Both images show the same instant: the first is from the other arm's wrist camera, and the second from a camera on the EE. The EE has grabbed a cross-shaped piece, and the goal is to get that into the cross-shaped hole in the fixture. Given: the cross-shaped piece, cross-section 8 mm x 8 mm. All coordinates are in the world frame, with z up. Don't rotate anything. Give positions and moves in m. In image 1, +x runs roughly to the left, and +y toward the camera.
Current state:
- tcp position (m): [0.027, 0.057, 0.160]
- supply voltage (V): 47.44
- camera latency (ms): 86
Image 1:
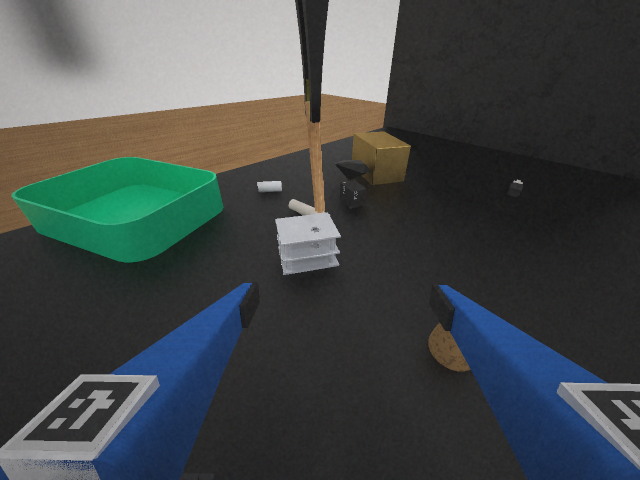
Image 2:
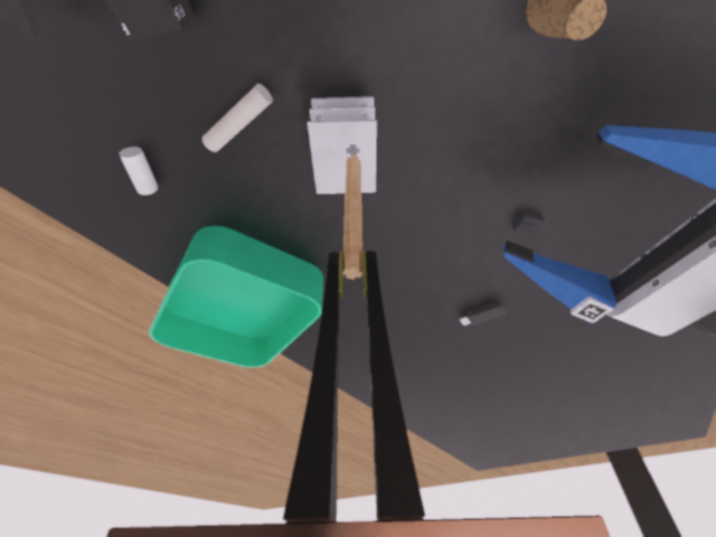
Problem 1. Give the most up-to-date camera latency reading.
86 ms
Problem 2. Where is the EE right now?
[0.027, 0.057, 0.160]
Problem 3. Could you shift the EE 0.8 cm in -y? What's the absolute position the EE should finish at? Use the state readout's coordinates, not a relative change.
[0.027, 0.049, 0.160]
